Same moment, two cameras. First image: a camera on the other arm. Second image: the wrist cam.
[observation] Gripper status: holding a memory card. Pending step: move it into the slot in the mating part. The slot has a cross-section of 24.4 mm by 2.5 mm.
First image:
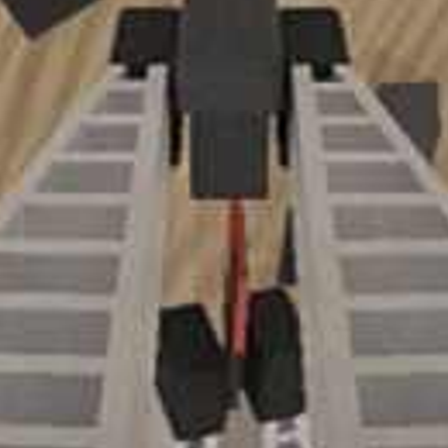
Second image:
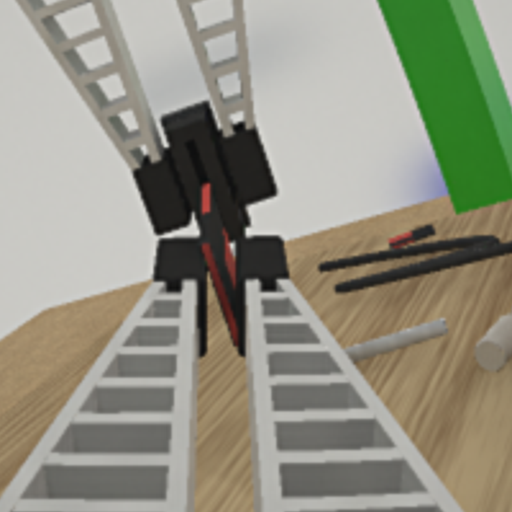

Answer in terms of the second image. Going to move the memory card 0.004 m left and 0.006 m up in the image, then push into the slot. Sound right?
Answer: Not yet. Swing the memory card's rear end 8 degrees up in the image, pivoting on its leading end. Turn it 2 degrees counterclockwise, as seen from its rear end. Then make that move, and guide it straight in.
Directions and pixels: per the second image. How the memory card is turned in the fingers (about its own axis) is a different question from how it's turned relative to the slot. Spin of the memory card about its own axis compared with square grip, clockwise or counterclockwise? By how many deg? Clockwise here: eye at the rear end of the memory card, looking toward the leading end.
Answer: counterclockwise, 16 degrees
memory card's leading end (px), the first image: (238, 231)
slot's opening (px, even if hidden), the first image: (229, 142)
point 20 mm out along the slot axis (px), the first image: (229, 250)
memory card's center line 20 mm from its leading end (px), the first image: (233, 315)
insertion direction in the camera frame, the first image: [0.01, -0.90, -0.43]
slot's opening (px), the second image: (205, 185)
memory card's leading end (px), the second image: (220, 231)
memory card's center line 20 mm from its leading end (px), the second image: (221, 269)
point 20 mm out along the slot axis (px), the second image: (204, 204)
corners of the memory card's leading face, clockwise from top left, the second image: (200, 185), (209, 183), (239, 275), (231, 277)
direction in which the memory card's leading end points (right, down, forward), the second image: [0.00, -0.43, 0.90]
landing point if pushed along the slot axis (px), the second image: (220, 209)
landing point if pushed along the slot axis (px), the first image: (239, 120)
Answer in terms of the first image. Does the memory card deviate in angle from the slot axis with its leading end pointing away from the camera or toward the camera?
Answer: toward
